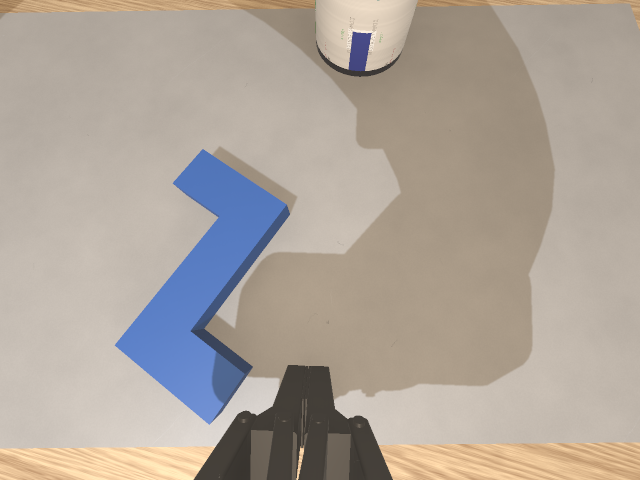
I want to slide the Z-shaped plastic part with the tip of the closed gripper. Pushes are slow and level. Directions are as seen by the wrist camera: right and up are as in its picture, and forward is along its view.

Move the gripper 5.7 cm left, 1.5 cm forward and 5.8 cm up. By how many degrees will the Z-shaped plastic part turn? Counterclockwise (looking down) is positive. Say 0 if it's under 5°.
0

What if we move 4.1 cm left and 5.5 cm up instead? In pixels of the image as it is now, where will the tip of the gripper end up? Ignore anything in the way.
(231, 283)

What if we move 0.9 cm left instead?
(291, 386)
